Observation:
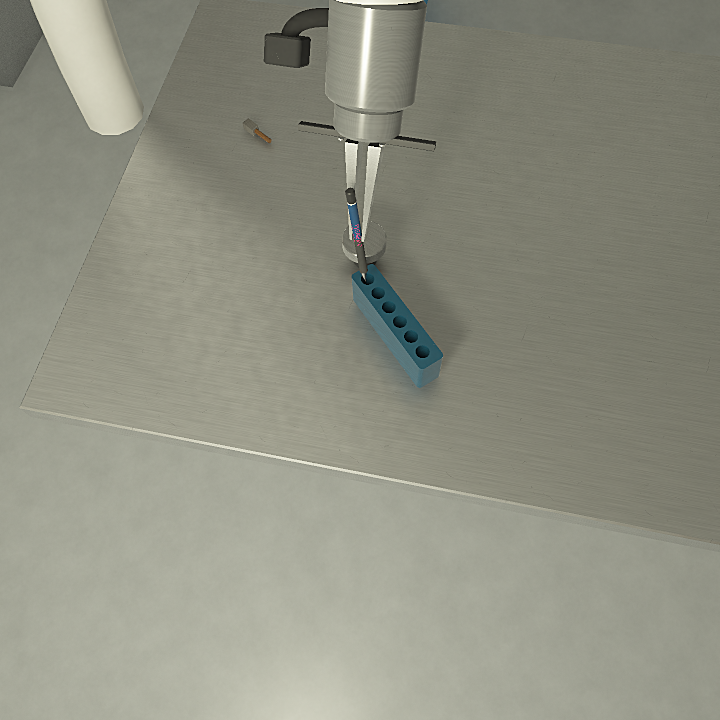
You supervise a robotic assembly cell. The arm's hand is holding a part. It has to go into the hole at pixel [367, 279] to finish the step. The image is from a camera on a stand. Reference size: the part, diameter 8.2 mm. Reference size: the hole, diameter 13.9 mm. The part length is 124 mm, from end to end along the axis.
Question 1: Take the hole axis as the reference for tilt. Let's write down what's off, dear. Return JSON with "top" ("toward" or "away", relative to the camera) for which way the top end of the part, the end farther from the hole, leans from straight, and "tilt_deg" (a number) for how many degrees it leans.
{"top": "away", "tilt_deg": 6}
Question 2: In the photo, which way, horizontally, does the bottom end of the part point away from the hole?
Right
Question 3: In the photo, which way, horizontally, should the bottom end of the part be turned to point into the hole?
Left
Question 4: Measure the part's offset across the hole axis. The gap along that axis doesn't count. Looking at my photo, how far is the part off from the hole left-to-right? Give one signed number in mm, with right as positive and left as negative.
-2.1 mm
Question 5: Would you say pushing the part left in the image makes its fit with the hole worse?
Yes
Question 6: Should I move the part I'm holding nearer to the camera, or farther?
I should move it farther.
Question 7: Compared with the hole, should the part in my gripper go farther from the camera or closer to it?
It should go farther from the camera.
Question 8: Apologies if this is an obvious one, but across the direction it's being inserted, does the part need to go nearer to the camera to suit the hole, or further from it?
further
